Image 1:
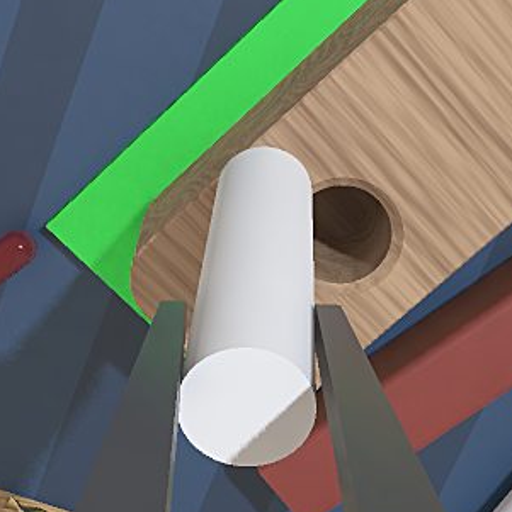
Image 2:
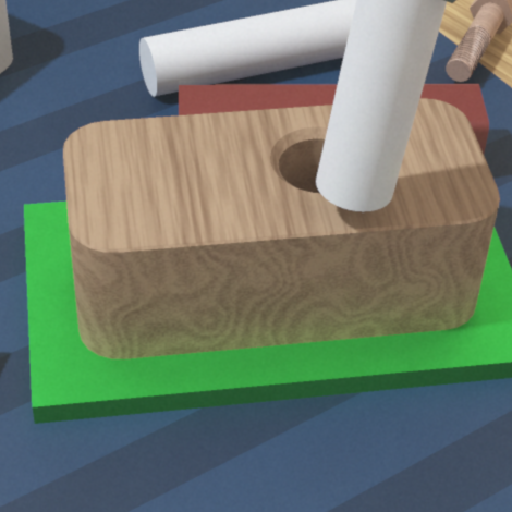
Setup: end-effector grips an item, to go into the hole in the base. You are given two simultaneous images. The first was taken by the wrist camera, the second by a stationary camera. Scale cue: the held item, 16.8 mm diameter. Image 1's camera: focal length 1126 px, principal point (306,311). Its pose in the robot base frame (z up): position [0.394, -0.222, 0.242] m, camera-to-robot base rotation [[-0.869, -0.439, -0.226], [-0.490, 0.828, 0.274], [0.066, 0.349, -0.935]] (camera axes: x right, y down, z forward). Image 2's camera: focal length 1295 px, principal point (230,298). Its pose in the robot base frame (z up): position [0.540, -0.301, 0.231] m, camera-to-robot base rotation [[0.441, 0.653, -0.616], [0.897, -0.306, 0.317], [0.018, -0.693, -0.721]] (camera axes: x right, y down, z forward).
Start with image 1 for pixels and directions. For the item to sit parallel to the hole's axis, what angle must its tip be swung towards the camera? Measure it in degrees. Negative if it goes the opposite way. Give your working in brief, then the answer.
Tip at (264,191)
50 mm back along its center line: (253,321)
If it were straight, that would be at (276,283)
The difference has a component of 32.9 px further from the camera
At about 6.86 px/mm, that's 32.9 / 6.86 = 4.8 mm
Its tail end leans asin(4.8 / 50) = 6° that way, so its tip points nearer to the camera
=> -6
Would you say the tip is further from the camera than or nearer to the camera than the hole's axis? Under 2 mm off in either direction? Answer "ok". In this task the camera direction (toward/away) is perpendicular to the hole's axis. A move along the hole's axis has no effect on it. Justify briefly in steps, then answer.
Image 1: tip at (264,191), hole at (341,238)
Image 2: tip at (354,186), hole at (321,159)
Let g be the gap along the axis, d the offset away from image 1's camera, and s the offset to the right in image 1
s ≈ -11.7 mm
In image 1 it looks -12.2 mm out along the axis: 0.3 g + 0.95 d + 0.09 s = -12.2
In image 2 it looks -5.2 mm out along the axis: 0.77 g + 0.62 d + 0.17 s = -5.2
Solving: g = 7.1 mm, d = -14.0 mm
=> nearer
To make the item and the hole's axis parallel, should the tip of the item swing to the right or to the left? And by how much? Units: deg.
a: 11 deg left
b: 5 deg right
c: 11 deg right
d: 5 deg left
d
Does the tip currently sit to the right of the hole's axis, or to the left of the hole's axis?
left
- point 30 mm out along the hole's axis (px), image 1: (359,291)
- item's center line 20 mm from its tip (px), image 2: (373,109)
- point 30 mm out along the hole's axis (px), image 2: (331,49)
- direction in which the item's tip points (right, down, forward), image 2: [-0.13, 0.73, 0.67]
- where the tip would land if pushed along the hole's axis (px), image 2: (351,210)
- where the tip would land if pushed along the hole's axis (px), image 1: (263,182)
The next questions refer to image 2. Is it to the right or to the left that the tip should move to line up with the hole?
left
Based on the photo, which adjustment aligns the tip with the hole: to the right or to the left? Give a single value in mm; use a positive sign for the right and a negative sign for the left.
-7.8
